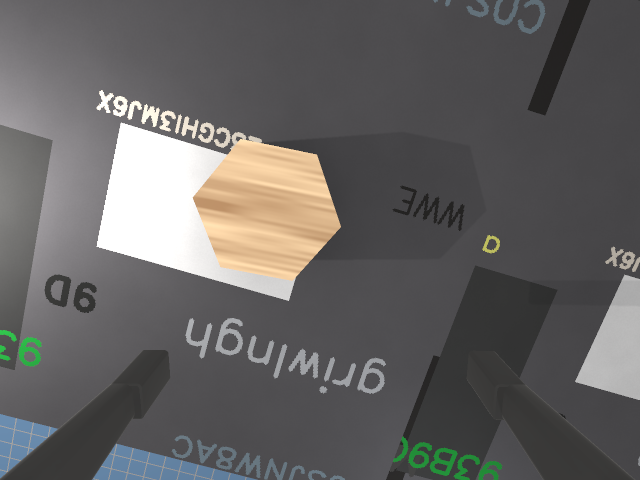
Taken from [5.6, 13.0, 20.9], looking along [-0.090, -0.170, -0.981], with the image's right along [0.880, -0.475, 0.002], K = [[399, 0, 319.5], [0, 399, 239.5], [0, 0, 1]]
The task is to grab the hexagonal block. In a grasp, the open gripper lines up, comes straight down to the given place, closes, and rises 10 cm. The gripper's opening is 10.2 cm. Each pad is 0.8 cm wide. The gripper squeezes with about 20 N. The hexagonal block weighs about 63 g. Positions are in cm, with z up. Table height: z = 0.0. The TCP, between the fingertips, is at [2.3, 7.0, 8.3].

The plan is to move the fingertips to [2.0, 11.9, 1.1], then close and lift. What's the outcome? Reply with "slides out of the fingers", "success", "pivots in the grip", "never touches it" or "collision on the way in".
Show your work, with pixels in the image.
Open fingertips: [164, 216] and [368, 217]
Their height above the table: 1.1 cm
Way in: clear.
The fingers overlap it by 2.8 cm from their tips.
Width at the pads: 6.0 cm
Once gripped, the pads press on it about 10° from head-on.
Weight: about 63 g
Center of mass: [272, 207], 0.6 cm horizontally from the middle of where it's gripped
The pads can hold that.
Answer: success
